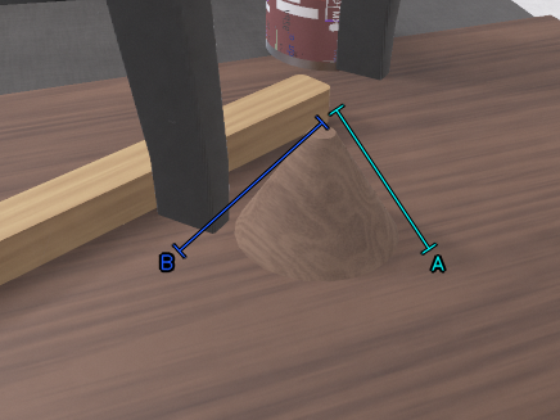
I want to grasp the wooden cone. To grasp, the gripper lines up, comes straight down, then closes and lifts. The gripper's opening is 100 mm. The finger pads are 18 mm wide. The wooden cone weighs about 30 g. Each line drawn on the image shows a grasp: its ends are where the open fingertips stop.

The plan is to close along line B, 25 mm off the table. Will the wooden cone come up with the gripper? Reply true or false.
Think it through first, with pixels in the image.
Open fingertips: (179, 250) and (322, 122)
Way in: clear.
The fingers overlap it by 12 mm from their tips.
They meet a corner or a slope.
That's too steep for friction to hold.
Answer: false
